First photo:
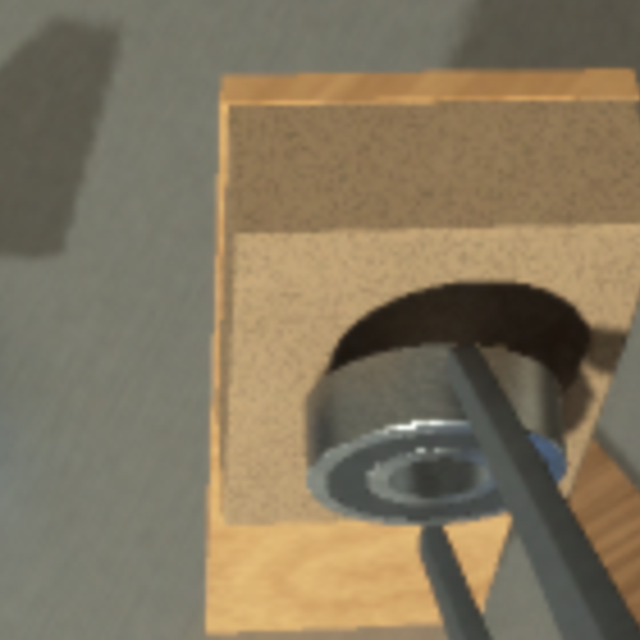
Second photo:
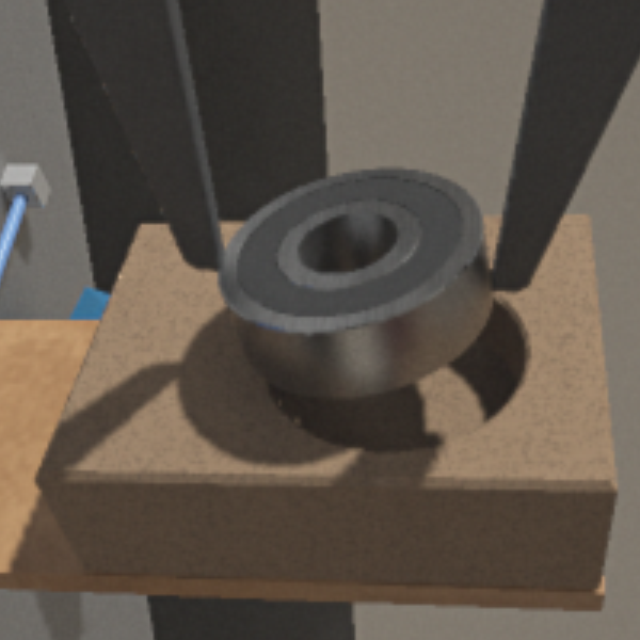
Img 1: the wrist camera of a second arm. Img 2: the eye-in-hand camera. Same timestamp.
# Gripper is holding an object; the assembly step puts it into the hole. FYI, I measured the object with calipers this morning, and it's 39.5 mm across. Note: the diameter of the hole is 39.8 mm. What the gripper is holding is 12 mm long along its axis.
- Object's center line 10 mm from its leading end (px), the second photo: x=350, y=255
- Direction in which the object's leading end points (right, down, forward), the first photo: [0.01, -0.85, 0.53]
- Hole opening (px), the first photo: x=461, y=360
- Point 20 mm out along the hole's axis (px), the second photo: x=385, y=245
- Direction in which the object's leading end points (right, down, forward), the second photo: [0.21, 0.68, 0.71]
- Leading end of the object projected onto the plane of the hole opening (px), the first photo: x=428, y=378
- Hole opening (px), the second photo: x=395, y=351
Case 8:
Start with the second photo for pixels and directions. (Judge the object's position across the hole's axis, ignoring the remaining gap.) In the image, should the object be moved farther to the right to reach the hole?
Yes
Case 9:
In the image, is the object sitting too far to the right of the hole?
No
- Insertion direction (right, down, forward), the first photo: [-0.03, -0.78, 0.63]
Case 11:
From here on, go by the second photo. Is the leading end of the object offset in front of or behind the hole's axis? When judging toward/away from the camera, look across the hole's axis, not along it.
Behind
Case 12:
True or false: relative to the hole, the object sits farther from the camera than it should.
True
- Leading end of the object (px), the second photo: x=364, y=308
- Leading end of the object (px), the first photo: x=432, y=404
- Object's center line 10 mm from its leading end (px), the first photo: x=436, y=464
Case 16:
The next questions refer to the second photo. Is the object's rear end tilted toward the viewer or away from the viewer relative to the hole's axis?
Away
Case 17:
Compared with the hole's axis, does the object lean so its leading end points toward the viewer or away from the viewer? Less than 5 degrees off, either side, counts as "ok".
ok
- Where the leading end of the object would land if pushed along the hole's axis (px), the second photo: x=367, y=331
